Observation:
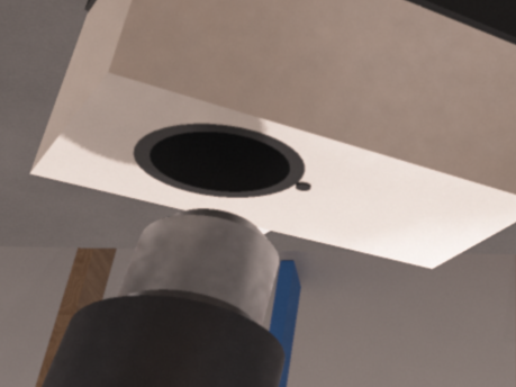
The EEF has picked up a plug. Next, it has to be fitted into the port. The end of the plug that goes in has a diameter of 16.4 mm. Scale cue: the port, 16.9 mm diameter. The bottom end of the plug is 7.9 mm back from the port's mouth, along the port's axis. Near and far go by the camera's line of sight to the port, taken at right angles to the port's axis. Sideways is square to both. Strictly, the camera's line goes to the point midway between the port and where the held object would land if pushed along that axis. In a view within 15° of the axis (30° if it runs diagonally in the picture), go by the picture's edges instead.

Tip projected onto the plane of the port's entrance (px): [228, 174]
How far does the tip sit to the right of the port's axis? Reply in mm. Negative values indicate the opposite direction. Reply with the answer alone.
1.2
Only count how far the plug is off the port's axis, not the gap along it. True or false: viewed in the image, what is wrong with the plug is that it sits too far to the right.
True
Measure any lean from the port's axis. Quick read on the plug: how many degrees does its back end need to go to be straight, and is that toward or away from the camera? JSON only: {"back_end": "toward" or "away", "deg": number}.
{"back_end": "away", "deg": 7}
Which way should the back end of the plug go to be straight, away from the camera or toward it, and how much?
Away from the camera, 7 degrees.
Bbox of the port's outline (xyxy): [149, 131, 290, 191]
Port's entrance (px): [221, 163]
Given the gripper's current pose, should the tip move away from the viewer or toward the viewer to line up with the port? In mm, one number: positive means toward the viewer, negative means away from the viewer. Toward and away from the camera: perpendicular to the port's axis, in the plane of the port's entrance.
3.0
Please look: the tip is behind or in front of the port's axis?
Behind
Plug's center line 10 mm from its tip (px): [190, 311]
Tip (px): [216, 233]
